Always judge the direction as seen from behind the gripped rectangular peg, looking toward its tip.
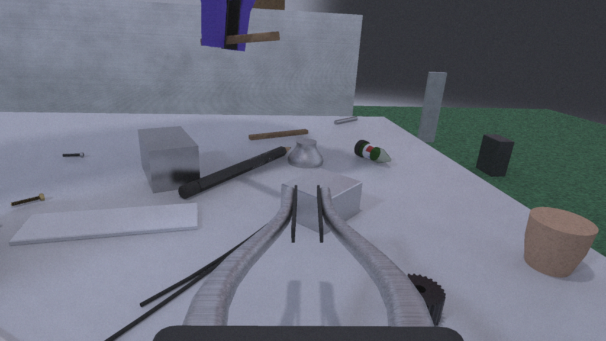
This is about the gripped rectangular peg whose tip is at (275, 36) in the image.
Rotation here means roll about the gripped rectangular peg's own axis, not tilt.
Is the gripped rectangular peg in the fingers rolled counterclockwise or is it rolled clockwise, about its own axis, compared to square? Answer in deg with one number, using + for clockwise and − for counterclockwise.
+12
